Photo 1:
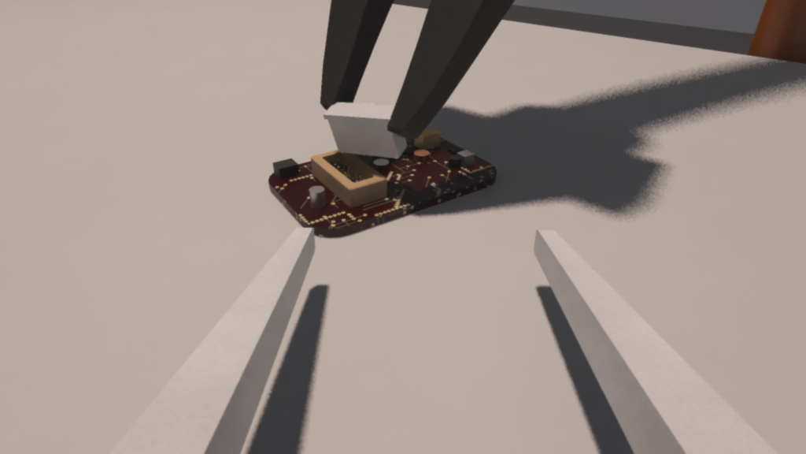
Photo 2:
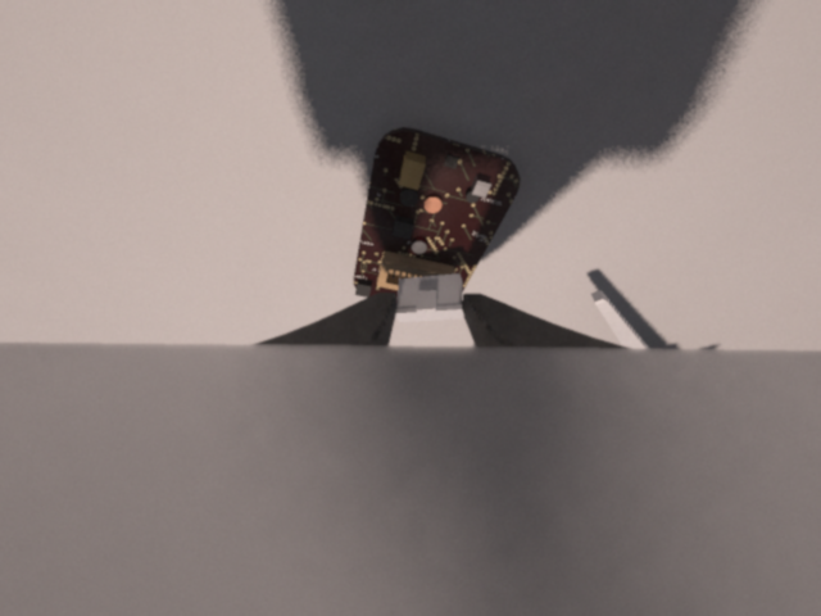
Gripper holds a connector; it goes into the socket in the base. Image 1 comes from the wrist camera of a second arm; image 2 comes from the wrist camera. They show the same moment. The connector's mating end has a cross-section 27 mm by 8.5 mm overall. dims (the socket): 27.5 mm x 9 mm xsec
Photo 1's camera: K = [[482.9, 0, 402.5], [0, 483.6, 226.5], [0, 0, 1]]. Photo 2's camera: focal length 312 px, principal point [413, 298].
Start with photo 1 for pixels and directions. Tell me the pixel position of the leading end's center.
[372, 149]
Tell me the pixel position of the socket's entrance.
[346, 166]
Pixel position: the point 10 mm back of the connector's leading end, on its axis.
[365, 126]
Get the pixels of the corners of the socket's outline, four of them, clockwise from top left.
[321, 157], [341, 152], [374, 176], [353, 183]
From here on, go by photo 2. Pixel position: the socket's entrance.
[415, 282]
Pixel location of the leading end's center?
[430, 280]
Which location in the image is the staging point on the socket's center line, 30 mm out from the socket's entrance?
[413, 333]
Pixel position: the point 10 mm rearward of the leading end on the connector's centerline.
[429, 301]
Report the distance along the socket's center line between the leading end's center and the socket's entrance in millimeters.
6.8 mm
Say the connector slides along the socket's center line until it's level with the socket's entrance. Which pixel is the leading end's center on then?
[430, 270]
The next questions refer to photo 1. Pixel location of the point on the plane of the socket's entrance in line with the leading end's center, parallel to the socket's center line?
[373, 165]
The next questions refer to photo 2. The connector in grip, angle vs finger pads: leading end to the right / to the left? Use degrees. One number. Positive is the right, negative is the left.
3
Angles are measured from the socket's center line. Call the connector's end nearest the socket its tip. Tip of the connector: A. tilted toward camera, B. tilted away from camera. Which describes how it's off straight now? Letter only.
A
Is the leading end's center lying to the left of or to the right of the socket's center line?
right
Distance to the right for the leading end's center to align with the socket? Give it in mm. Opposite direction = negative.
-6.9
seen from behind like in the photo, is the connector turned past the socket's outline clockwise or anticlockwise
anticlockwise
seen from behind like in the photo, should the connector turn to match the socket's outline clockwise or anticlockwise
clockwise
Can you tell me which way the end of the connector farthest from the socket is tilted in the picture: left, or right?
Left
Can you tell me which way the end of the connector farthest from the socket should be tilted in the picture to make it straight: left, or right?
Right
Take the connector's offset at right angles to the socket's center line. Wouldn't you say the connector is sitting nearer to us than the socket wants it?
Yes
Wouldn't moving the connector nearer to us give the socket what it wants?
No
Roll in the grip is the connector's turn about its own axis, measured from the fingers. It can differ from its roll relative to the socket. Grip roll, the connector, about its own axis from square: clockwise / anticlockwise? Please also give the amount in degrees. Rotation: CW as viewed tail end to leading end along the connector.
anticlockwise, 15°
